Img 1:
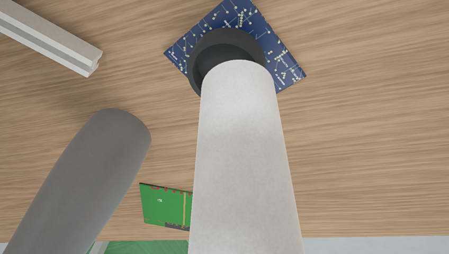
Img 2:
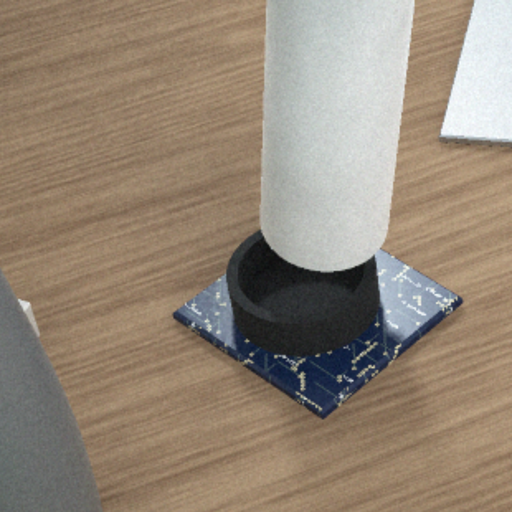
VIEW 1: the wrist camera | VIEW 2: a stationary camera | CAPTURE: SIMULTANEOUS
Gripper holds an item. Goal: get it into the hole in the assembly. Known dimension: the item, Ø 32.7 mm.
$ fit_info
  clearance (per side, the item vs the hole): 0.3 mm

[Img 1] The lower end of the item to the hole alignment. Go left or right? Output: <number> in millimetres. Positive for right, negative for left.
-7.3
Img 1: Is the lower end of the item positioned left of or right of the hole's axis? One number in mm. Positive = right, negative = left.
7.3
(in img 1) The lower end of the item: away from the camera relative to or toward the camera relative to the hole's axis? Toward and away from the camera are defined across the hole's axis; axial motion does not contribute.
Toward
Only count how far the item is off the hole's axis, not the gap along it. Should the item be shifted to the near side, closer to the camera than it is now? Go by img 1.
No
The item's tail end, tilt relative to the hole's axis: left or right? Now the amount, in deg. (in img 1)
Right, 9 degrees
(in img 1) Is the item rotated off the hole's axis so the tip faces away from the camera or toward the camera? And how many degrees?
Toward, 6 degrees
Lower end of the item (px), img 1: (237, 90)
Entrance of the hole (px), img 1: (225, 75)
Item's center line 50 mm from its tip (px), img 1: (242, 188)
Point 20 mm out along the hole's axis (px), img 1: (219, 98)
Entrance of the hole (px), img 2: (301, 269)
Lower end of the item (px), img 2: (324, 221)
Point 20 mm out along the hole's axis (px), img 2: (292, 212)
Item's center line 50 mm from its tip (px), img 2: (334, 83)
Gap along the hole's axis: 14.5 mm
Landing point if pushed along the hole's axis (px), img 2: (330, 262)
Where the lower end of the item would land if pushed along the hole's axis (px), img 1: (240, 74)
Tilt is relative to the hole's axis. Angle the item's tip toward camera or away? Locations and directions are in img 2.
toward
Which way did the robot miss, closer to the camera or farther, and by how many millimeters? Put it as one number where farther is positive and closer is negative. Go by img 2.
+1.2 mm
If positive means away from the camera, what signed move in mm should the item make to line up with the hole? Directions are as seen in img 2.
-1.2 mm
